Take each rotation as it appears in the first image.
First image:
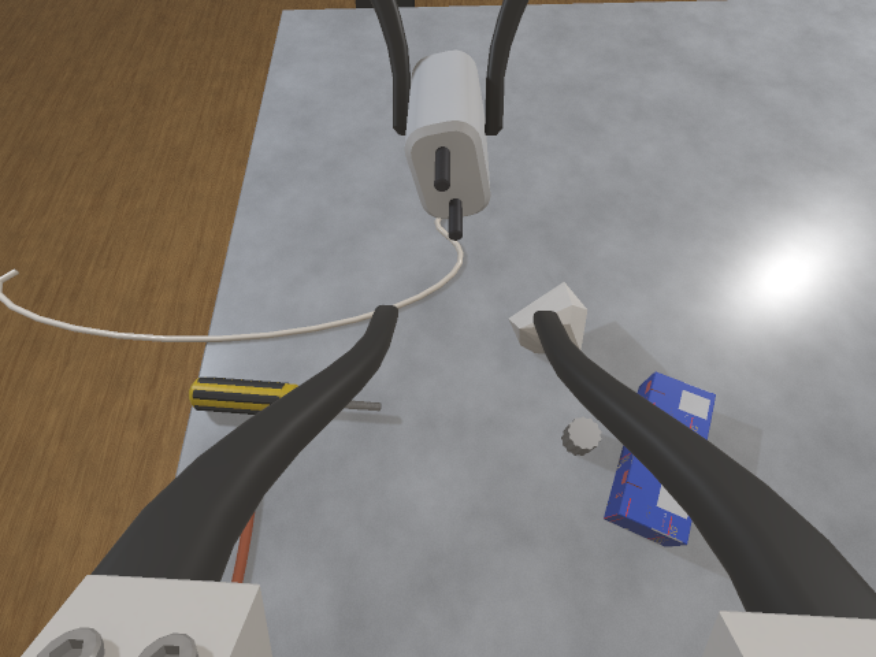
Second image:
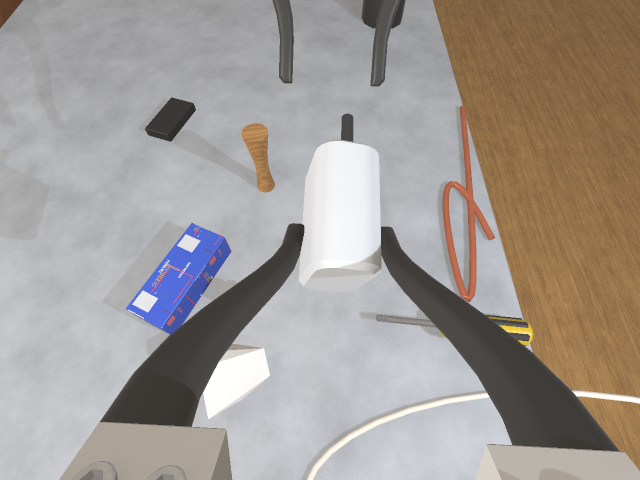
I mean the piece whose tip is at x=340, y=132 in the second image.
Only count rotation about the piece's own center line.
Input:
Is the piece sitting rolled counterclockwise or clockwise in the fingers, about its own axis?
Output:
counterclockwise
